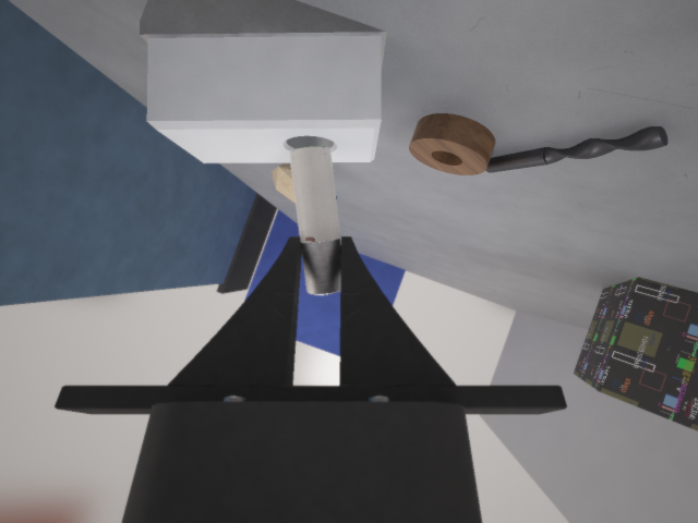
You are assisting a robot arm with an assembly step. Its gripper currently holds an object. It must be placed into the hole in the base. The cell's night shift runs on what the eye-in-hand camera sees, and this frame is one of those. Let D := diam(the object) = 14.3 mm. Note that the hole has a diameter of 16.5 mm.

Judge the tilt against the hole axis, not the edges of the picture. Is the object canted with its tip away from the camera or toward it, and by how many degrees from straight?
Tip toward the camera, 11°
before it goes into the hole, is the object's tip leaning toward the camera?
yes
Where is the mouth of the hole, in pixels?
(310, 146)
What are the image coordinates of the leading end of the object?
(309, 149)
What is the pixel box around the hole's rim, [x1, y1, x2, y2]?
[286, 137, 333, 154]
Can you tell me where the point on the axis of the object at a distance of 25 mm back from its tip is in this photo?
(318, 222)
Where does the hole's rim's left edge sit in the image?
(286, 145)
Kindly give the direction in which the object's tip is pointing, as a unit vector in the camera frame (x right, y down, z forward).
[-0.10, -0.98, -0.18]
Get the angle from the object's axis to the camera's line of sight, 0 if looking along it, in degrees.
82
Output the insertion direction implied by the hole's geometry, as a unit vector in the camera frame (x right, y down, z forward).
[0.00, -1.00, 0.02]
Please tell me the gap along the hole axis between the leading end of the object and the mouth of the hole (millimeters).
1.6
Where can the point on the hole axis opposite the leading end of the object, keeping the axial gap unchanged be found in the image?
(310, 150)
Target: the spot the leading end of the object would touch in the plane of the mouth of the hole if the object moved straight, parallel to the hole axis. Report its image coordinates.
(309, 144)
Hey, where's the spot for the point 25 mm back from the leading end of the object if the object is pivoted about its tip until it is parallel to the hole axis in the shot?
(309, 222)
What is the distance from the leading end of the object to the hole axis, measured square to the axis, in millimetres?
1.6
